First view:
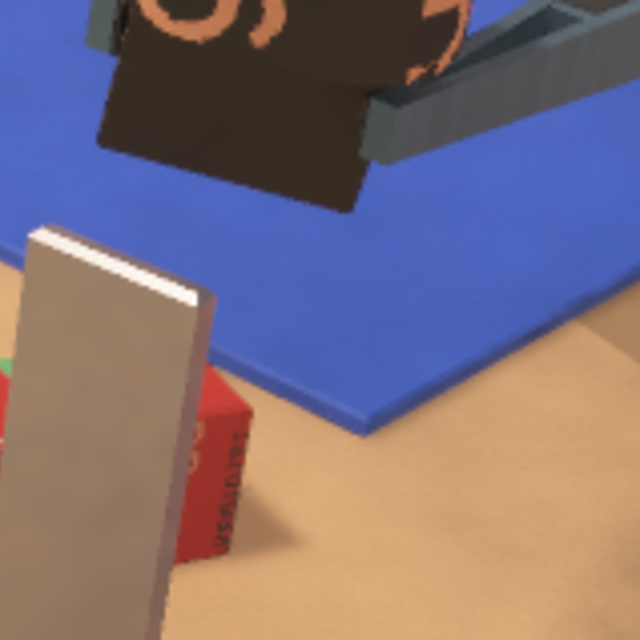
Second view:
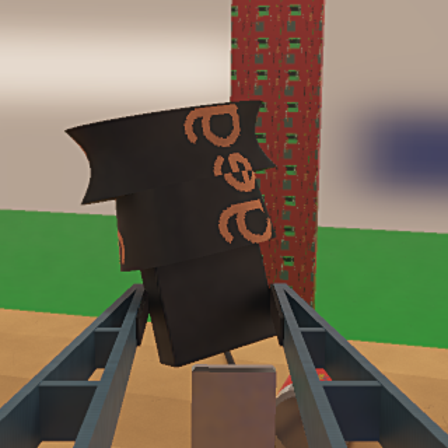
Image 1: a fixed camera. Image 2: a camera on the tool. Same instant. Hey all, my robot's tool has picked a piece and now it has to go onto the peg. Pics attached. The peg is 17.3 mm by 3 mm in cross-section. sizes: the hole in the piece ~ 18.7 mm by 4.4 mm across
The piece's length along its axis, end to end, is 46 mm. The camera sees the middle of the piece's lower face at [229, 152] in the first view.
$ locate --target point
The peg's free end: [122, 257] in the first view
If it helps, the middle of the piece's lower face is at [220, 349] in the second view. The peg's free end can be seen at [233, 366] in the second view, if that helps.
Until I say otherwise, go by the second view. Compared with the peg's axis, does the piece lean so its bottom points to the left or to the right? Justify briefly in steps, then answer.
Bottom at [220, 349]
30 mm back along its center line: [187, 195]
If it were straight, that would be at [222, 193]
The difference has a component of 36.6 px to the left
At about 5.32 px/mm, that's 36.6 / 5.32 = 6.9 mm
Its back end leans asin(6.9 / 30) = 13° that way, so its bottom points to the right
=> right
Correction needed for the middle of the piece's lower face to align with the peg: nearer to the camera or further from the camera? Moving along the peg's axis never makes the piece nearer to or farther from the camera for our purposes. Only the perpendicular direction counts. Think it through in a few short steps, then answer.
The second view: bottom at [220, 349], peg at [233, 366]
The first view: bottom at [229, 152], peg at [122, 257]
Let g be the gap along the axis, d the offset away from the second view's camera, and s the offset to the right in the second view
s ≈ -2.7 mm
In the second view it looks 3.0 mm out along the axis: 0.93 g + 0.37 d = 3.0
In the first view it looks 9.8 mm out along the axis: 0.89 g - 0.38 d + 0.24 s = 9.8
Solving: g = 7.3 mm, d = -10.3 mm
=> further
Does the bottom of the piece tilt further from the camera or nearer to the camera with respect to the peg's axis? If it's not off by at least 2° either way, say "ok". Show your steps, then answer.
If it were straight, the piece would be seen about 69° from end-on
It's seen about 79° from end-on
Its back end leans 79 - 69 = 10° further from the camera, so its bottom points nearer to the camera
=> nearer
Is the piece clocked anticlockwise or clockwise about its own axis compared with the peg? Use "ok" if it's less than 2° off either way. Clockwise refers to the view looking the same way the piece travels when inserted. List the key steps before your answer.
Across its bottom, its midline runs from [167, 366] to [269, 333]
Matched to the peg, that would run from [163, 361] to [278, 336]
So it's rolled about 27° anticlockwise
=> anticlockwise
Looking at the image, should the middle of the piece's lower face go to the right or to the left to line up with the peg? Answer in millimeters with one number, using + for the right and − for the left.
2.7
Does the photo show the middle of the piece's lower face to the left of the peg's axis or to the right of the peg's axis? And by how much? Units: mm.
2.7 mm left
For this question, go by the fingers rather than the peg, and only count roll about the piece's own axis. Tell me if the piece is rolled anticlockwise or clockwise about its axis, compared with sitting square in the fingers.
anticlockwise
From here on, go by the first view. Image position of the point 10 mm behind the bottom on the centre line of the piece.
[258, 60]
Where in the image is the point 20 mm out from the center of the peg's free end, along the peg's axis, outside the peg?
[155, 33]
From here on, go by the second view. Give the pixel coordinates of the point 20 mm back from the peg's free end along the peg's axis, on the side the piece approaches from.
[235, 271]
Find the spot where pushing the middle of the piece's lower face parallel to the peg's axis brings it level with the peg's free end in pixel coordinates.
[220, 386]
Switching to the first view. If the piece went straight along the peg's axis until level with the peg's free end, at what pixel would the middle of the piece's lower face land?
[216, 231]
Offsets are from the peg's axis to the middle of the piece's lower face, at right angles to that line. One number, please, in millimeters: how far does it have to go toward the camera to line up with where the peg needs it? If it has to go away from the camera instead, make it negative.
+7.3 mm
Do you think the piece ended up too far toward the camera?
No
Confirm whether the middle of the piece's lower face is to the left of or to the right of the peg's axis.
right
